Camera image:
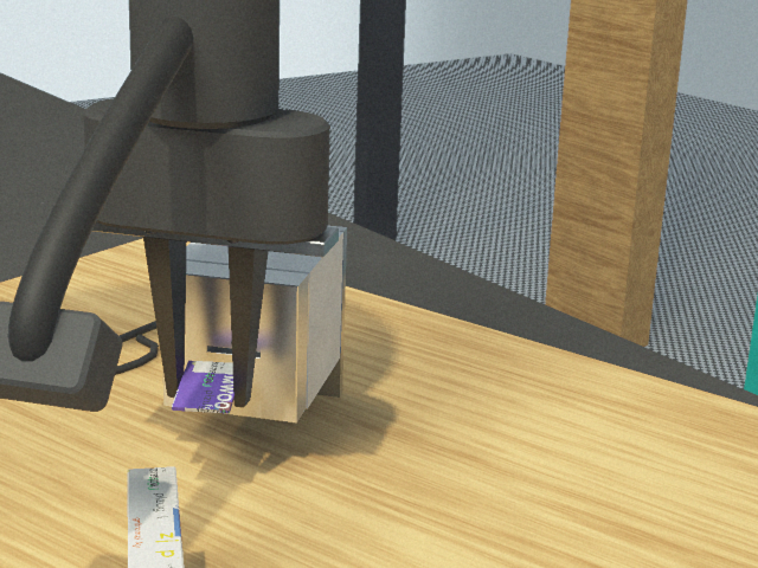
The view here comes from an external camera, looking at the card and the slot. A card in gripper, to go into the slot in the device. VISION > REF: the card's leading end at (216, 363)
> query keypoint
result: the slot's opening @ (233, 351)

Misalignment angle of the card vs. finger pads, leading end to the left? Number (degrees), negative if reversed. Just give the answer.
8
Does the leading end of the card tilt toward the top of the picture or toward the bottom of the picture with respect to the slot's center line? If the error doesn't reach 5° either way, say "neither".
up
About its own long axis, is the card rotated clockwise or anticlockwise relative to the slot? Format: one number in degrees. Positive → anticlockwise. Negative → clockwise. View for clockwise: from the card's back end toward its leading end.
0
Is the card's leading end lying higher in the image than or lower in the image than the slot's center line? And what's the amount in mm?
2 mm lower
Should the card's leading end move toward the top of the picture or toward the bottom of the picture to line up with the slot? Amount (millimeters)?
2 mm up
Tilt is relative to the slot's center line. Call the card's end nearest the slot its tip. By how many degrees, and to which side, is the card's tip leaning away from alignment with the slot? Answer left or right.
7 degrees, left
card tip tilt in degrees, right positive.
-7
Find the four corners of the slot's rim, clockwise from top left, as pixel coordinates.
(206, 345), (260, 352), (260, 357), (206, 351)
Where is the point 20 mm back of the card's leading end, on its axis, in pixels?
(206, 392)
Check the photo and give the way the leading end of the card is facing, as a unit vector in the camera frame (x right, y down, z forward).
[0.09, -0.55, 0.83]
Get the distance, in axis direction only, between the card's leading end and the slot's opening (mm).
10
